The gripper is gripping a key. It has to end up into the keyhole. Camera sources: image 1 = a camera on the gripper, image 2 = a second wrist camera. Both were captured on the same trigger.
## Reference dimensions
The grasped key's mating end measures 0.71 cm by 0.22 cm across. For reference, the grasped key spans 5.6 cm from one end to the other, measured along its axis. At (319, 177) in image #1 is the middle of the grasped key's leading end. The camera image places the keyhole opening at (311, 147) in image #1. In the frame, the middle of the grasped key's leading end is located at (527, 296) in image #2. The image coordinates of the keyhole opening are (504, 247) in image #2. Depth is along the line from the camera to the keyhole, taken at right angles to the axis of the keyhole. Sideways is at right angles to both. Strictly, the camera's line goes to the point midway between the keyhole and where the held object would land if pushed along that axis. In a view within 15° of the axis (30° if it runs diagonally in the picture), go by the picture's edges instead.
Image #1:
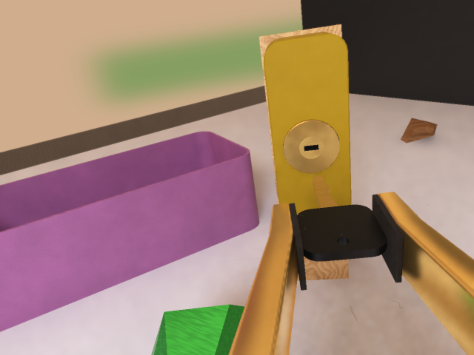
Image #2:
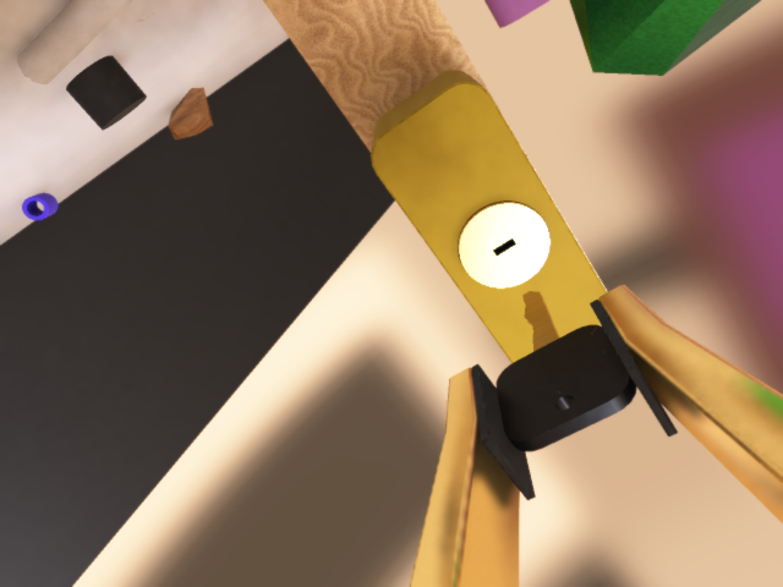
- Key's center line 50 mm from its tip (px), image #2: (567, 405)
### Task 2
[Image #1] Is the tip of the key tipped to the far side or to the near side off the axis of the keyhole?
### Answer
Near side
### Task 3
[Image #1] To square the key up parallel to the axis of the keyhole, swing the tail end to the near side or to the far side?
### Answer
Near side
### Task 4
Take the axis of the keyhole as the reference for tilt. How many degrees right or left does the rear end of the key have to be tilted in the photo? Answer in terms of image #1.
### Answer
2° left.
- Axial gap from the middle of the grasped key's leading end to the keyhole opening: 38 mm
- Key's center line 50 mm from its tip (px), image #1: (342, 243)
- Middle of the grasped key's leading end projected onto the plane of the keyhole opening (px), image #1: (311, 149)
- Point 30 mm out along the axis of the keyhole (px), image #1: (317, 168)
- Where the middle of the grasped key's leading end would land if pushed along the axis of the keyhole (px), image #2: (502, 244)
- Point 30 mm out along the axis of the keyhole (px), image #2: (523, 285)
